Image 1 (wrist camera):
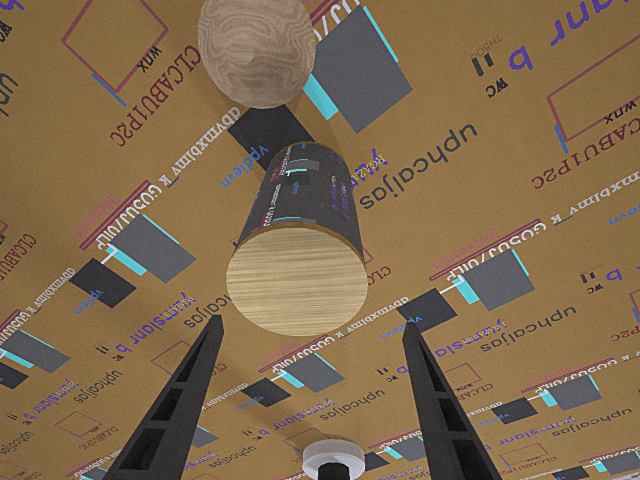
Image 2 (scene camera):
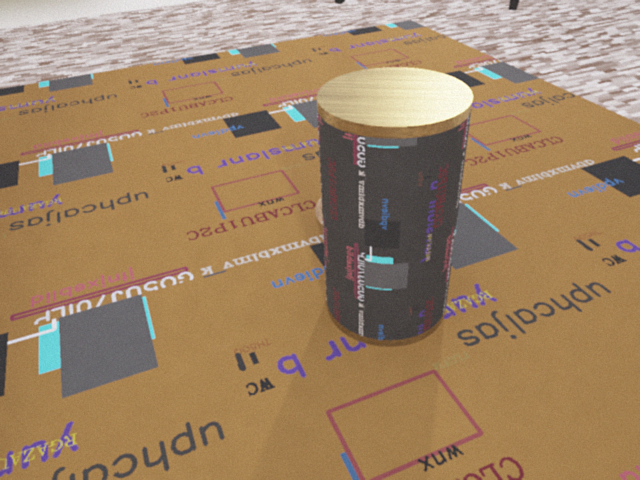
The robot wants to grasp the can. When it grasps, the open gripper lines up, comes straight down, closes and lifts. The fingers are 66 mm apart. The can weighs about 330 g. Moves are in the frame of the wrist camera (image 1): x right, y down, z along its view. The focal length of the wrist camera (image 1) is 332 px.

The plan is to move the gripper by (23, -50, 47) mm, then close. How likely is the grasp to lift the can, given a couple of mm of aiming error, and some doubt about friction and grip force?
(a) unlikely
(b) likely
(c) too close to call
a
